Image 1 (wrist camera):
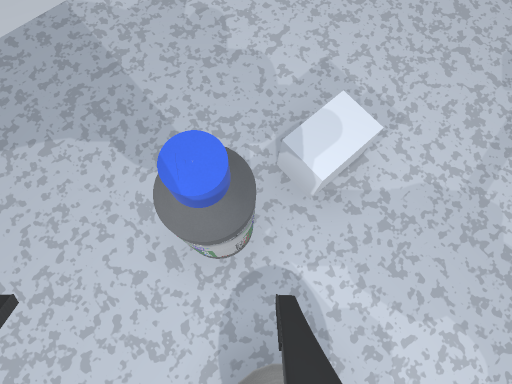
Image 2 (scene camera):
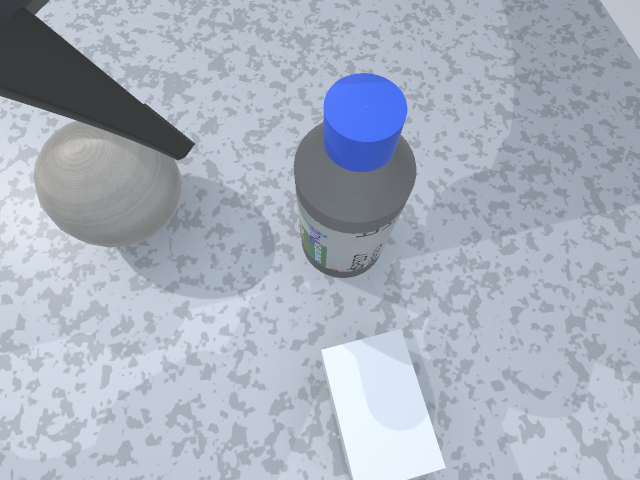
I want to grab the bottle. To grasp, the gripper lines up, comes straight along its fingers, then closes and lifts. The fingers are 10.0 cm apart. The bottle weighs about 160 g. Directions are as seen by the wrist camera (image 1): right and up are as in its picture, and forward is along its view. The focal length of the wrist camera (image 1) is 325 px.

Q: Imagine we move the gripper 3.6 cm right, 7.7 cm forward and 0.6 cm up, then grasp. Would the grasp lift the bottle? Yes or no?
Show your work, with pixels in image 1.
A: Open fingertips: [165, 248] and [325, 249]
Their height above the table: 4.2 cm
Way in: clear.
The fingers overlap it by 0.5 cm from their tips.
They only catch its edge, so the first finger pushes it aside.
Answer: No

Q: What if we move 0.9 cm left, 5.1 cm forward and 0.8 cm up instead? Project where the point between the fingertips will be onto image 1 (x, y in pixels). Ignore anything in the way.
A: [161, 253]

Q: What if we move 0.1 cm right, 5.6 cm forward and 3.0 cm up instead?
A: [182, 212]

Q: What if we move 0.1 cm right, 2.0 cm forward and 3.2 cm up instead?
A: [165, 212]

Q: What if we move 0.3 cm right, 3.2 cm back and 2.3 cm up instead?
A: [121, 254]

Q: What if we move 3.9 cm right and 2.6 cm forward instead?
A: [248, 280]

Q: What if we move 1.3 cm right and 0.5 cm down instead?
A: [180, 310]

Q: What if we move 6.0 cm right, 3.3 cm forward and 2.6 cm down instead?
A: [292, 329]

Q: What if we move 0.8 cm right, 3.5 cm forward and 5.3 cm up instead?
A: [187, 168]
